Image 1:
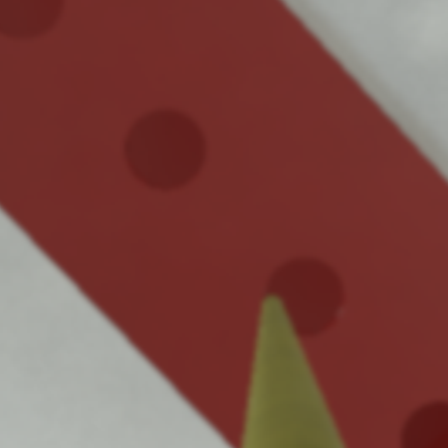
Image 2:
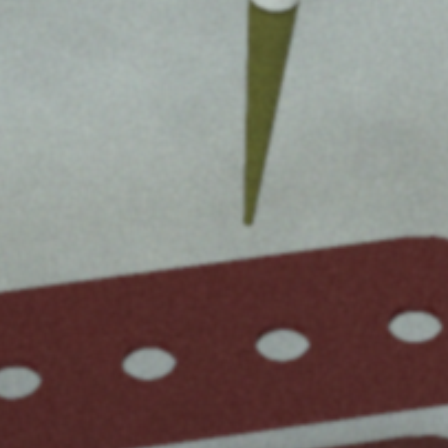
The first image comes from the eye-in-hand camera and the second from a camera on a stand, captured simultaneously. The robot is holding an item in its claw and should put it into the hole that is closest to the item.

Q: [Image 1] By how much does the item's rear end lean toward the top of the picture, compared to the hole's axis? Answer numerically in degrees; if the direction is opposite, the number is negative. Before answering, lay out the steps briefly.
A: Leading end at (272, 304)
30 mm back along its center line: (288, 428)
If it were straight, that would be at (264, 384)
The difference has a component of 45.0 px toward the bottom of the picture
At about 15.34 px/mm, that's 45.0 / 15.34 = 2.9 mm
Its rear end leans asin(2.9 / 30) = 6° that way, so its leading end points toward the top of the picture
So: -6

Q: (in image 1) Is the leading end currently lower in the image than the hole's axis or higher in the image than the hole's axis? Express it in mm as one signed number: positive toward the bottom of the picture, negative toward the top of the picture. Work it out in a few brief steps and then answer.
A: Leading end at (272, 304), hole at (304, 296)
Gap along the axis ≈ 24.6 mm
Pushed straight in, it lands at (275, 262)
Its miss has a component of 34.2 px toward the top of the picture
Scale that way ≈ 9.97 px/mm
Offset = 34.2 / 9.97 = 3.4 mm
So: -3.4

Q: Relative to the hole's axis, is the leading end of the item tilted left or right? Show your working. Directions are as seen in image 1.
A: Leading end at (272, 304)
30 mm back along its center line: (288, 428)
If it were straight, that would be at (264, 384)
The difference has a component of 23.8 px right
At about 15.67 px/mm, that's 23.8 / 15.67 = 1.5 mm
Its rear end leans asin(1.5 / 30) = 3° that way, so its leading end points left
So: Left
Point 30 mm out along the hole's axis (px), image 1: (306, 358)
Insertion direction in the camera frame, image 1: [-0.05, -0.11, 0.99]
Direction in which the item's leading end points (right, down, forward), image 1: [-0.10, -0.20, 0.97]
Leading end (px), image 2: (248, 222)
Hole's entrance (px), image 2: (282, 340)
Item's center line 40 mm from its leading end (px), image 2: (272, 15)
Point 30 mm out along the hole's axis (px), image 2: (277, 192)
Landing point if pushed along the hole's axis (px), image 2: (252, 343)
